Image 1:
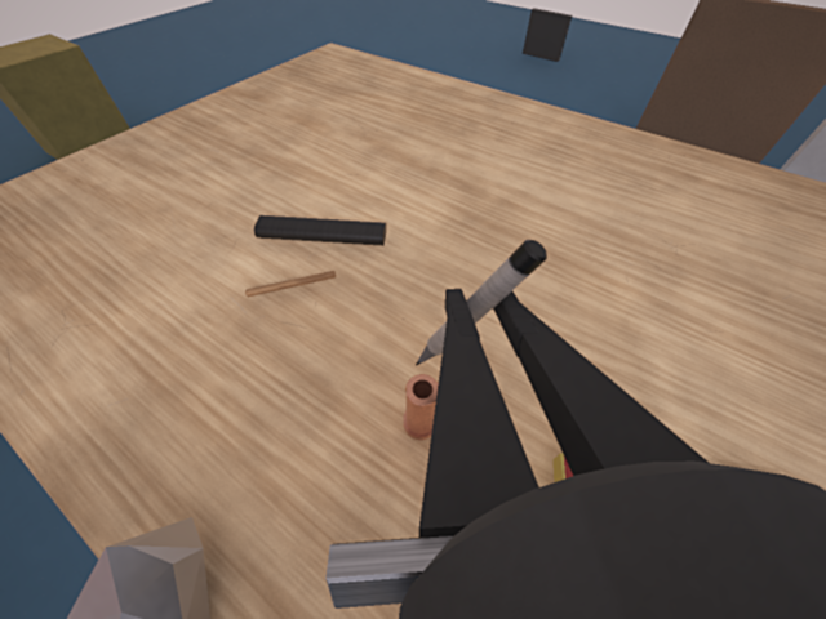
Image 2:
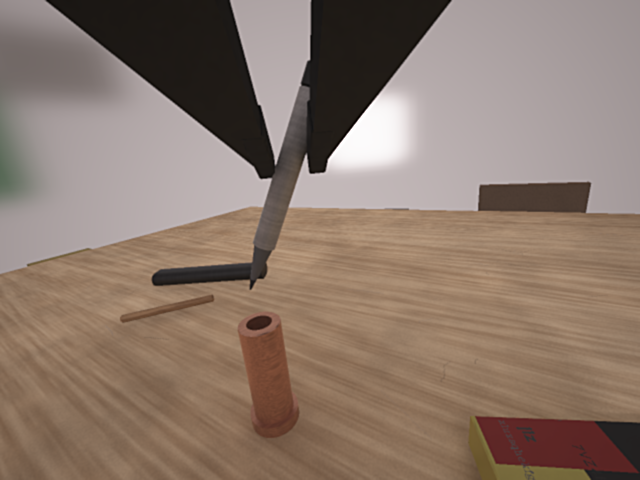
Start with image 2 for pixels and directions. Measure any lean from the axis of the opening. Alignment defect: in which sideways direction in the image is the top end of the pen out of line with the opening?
Right

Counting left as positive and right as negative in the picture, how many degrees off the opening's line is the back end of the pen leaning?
-23.8°

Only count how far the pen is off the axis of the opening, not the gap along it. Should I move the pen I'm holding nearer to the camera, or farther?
I should move it nearer.

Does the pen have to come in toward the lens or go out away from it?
in

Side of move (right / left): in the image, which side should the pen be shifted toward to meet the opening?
Right

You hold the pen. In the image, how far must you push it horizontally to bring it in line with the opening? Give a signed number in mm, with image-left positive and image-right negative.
-1 mm

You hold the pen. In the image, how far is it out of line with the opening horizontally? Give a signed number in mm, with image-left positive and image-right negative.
+1 mm
